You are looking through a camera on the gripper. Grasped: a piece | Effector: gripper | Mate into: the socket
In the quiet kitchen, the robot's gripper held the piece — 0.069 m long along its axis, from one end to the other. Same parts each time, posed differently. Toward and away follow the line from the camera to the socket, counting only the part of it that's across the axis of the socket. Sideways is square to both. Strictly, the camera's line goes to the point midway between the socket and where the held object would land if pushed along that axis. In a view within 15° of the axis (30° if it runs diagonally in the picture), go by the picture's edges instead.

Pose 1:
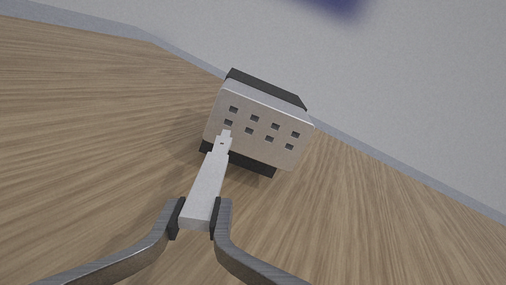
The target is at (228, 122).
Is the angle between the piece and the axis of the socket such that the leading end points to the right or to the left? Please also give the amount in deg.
1° right
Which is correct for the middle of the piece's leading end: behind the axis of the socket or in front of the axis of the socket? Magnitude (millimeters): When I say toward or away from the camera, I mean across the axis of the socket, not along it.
1.3 mm behind
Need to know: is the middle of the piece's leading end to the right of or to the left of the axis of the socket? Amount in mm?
0.8 mm right

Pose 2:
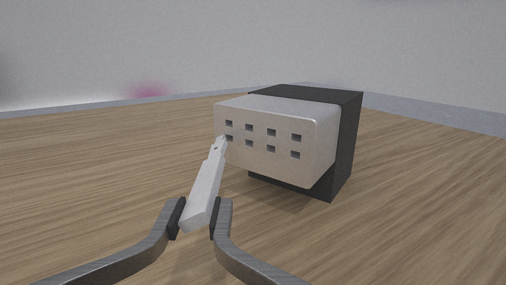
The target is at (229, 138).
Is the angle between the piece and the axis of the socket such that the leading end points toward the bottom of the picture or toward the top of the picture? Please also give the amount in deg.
16° up
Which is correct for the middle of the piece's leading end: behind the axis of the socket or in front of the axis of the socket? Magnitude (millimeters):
3.6 mm behind
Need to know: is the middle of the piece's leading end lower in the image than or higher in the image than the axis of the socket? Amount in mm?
1.7 mm higher

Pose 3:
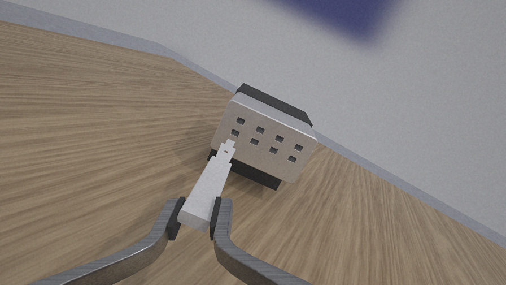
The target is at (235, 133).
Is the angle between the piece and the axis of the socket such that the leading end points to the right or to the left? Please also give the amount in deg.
0°
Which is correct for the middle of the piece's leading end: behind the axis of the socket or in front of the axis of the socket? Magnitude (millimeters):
0.1 mm in front
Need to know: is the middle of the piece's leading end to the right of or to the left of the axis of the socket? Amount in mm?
0.1 mm left

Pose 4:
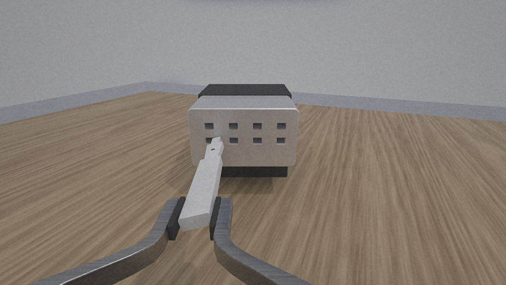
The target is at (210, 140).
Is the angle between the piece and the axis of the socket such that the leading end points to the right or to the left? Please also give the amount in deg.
2° left
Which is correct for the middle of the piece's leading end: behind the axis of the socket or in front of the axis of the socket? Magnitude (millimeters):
2.4 mm in front
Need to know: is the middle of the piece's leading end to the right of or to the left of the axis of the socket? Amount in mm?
3.4 mm right

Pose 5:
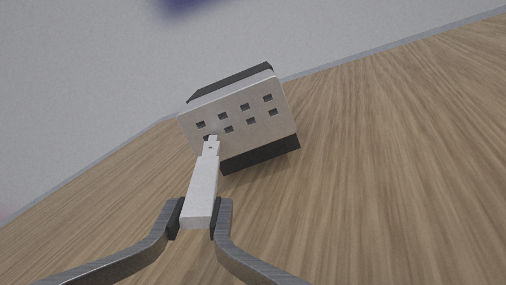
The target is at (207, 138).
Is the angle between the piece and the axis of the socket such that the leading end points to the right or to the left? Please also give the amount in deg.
2° left
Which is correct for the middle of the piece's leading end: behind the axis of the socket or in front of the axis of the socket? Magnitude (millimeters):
2.7 mm in front
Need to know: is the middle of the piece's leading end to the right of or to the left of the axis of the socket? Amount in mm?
2.9 mm right

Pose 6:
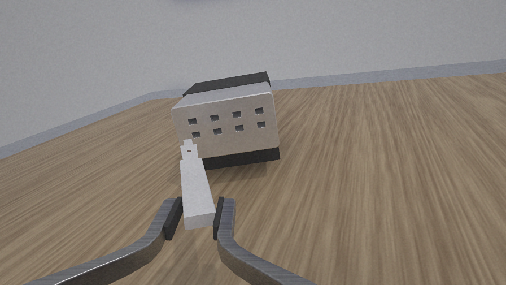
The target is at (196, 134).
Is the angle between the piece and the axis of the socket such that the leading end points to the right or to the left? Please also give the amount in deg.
12° left
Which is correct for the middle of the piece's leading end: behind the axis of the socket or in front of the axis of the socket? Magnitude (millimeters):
0.5 mm in front
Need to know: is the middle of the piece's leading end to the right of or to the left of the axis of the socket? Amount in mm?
2.1 mm left

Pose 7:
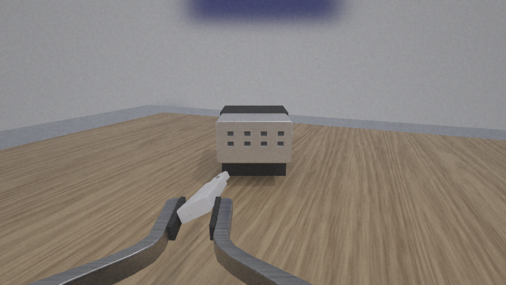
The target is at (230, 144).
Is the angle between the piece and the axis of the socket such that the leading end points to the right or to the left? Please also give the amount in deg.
5° right
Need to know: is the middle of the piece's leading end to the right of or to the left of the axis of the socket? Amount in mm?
1.1 mm right

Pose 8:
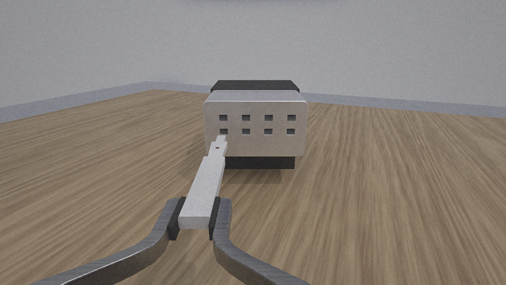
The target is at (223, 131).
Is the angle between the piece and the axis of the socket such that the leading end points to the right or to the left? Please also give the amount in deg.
0°
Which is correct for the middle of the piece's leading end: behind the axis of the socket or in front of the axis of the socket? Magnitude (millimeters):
0.0 mm
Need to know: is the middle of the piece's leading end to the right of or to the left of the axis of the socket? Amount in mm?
0.0 mm
